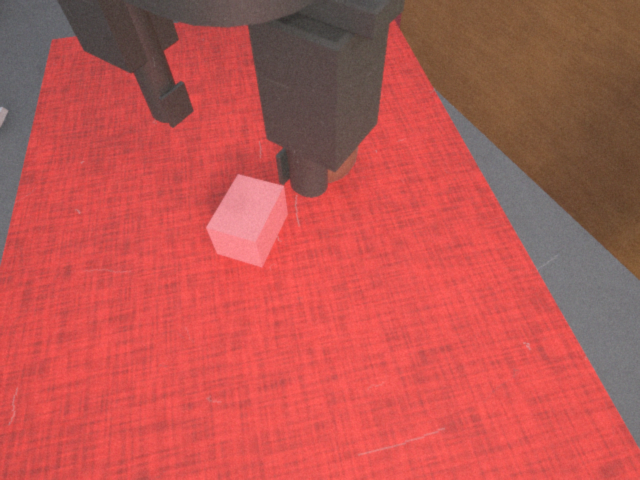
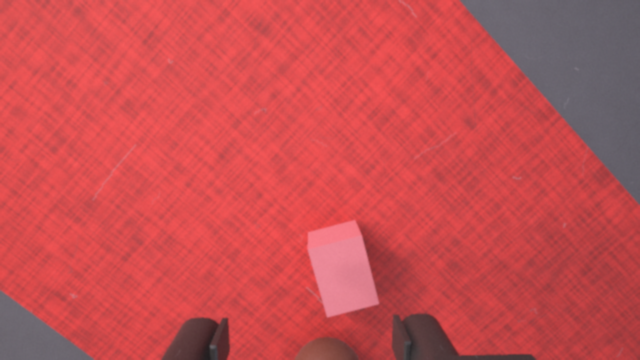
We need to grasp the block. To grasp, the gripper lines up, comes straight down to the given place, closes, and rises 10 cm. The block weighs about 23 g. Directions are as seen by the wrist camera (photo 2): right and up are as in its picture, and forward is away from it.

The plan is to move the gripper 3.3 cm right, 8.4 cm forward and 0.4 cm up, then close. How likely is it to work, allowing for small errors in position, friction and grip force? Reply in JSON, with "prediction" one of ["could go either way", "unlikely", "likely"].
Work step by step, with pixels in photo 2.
Open fingertips: [327, 259] and [419, 258]
Their height above the table: 0.4 cm
Way in: a finger hits the block at [328, 281].
Answer: {"prediction": "unlikely"}

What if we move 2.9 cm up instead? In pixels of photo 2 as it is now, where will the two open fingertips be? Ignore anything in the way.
[229, 242] and [391, 240]

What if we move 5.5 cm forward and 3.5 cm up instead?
[260, 207] and [367, 206]
